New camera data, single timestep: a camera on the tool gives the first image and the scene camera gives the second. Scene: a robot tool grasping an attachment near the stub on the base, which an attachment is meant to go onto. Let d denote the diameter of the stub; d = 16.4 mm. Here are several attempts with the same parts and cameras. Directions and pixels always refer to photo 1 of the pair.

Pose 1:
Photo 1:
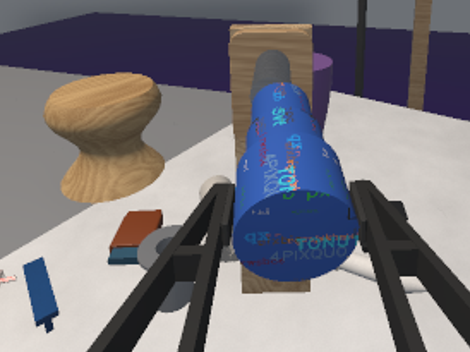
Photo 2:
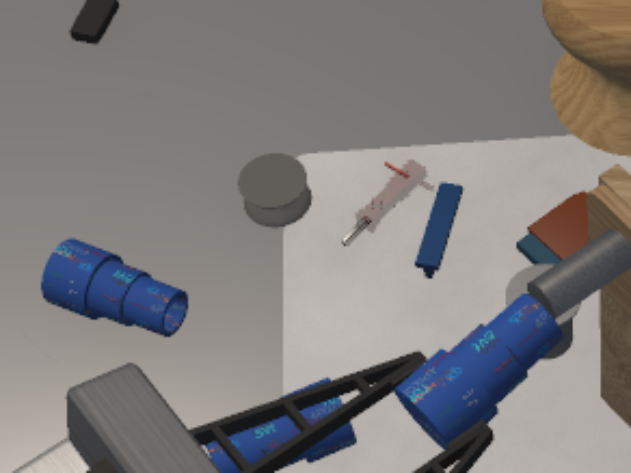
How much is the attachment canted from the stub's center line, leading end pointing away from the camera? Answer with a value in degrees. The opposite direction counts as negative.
-9

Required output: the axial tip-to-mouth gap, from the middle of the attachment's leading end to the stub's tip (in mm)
1.9 mm

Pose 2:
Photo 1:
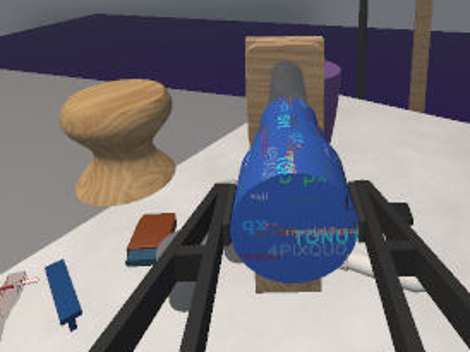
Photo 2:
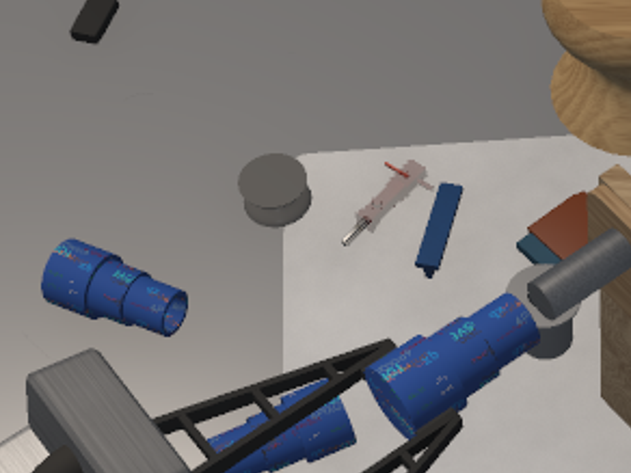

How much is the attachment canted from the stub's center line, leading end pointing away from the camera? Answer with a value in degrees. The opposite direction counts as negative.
1

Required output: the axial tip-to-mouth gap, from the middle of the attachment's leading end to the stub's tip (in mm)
8.9 mm

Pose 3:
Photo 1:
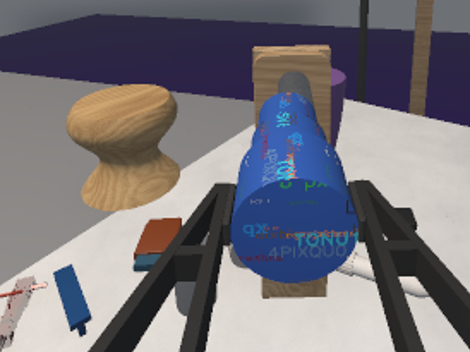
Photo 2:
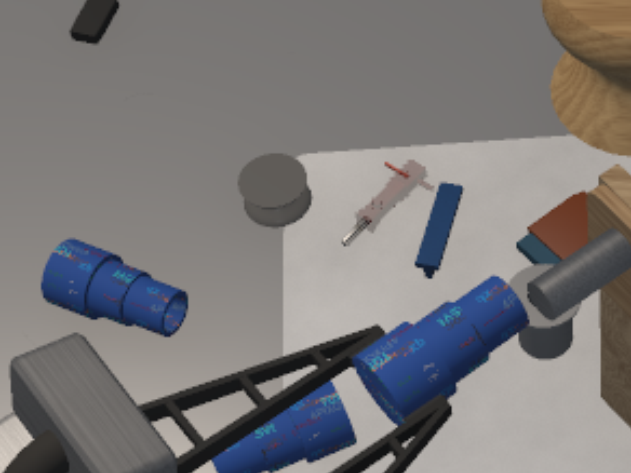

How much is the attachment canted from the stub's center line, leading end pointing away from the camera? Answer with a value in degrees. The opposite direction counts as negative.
-2

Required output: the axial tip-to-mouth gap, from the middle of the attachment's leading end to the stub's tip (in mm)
10.4 mm
